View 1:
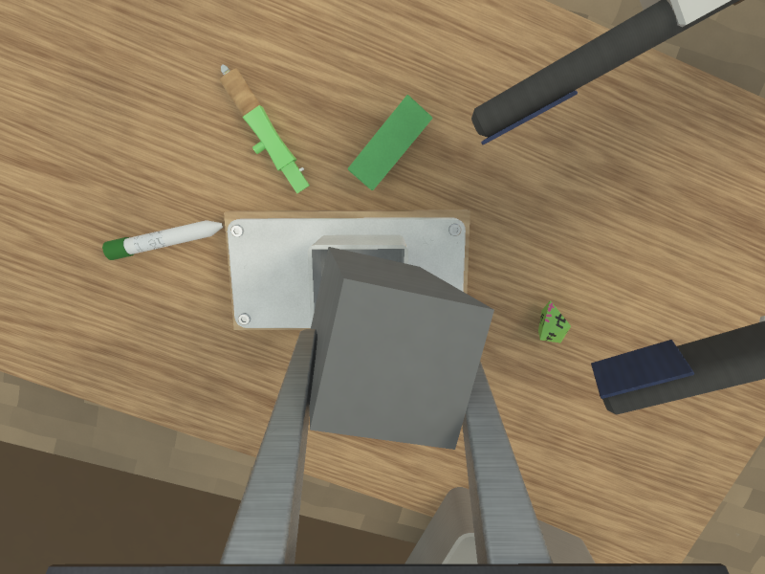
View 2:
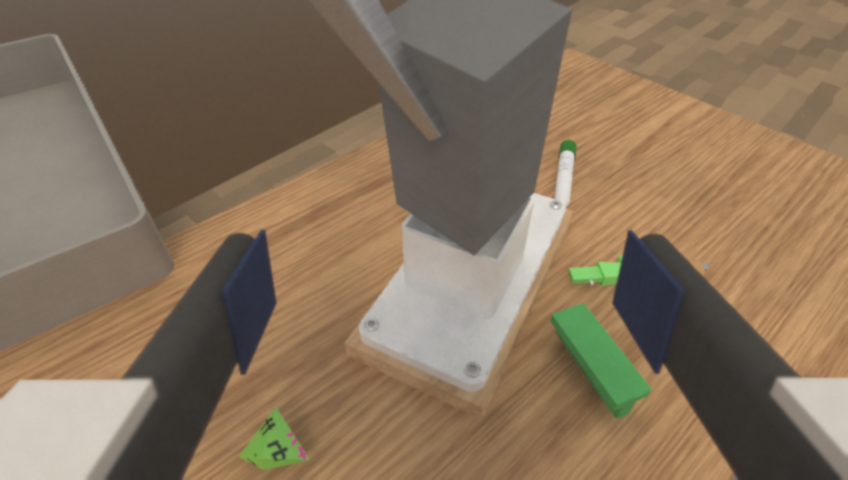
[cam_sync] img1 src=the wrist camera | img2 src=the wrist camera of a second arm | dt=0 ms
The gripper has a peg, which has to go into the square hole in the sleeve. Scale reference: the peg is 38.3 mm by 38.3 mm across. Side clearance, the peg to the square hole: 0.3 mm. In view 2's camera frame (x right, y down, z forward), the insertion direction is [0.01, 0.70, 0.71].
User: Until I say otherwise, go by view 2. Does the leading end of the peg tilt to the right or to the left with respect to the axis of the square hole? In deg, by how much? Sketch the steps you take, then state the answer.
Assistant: Leading end at (465, 198)
50 mm back along its center line: (468, 94)
If it were straight, that would be at (473, 78)
The difference has a component of 3.6 px to the left
At about 3.2 px/mm, that's 3.6 / 3.2 = 1.1 mm
Its tail end leans asin(1.1 / 50) = 1° that way, so its leading end points to the right
Final answer: right, 1°
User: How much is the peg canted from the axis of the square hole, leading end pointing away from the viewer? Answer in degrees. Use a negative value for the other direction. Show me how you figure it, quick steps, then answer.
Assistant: If it were straight, the peg would be seen about 50° from end-on
It's seen about 40° from end-on
Its tail end leans 50 - 40 = 10° toward the viewer, so its leading end points away from the viewer
Final answer: 10
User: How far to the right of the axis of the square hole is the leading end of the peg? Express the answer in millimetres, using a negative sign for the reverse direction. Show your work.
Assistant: Leading end at (465, 198), square hole at (469, 211)
Gap along the axis ≈ 8.9 mm
Pushed straight in, it lands at (464, 215)
Its miss has a component of 5.3 px to the left
Scale that way ≈ 2.48 px/mm
Offset = 5.3 / 2.48 = 2.1 mm
Final answer: -2.1
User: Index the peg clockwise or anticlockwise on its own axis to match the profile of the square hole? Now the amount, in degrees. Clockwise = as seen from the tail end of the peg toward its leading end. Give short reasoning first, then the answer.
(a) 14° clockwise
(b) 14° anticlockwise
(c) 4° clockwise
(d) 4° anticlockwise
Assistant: Across its leading end, its midline runs from (428, 175) to (505, 223)
Matched to the square hole, that would run from (422, 182) to (511, 214)
So it's rolled about 14° clockwise
Final answer: b
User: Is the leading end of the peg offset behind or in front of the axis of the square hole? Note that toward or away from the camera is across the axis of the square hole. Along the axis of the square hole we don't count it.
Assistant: in front
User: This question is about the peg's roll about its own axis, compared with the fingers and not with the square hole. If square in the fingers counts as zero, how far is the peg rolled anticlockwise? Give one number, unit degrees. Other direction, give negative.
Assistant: -14
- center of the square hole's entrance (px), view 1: (358, 294)
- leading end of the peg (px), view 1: (364, 302)
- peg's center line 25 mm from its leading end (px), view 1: (373, 317)
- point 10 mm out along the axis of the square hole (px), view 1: (357, 300)
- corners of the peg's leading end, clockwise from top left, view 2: (396, 203), (458, 148), (534, 192), (474, 256)
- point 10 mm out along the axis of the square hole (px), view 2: (471, 192)
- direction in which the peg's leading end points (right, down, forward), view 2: [0.05, 0.57, 0.82]
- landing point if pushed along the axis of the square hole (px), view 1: (365, 296)
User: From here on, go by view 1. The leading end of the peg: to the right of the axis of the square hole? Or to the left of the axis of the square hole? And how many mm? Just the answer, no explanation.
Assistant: right, 2.8 mm
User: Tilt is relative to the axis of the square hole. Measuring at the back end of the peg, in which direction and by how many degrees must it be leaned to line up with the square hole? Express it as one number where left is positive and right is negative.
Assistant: +10°
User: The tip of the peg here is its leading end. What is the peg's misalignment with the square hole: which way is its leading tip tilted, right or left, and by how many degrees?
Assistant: Left, 10 degrees
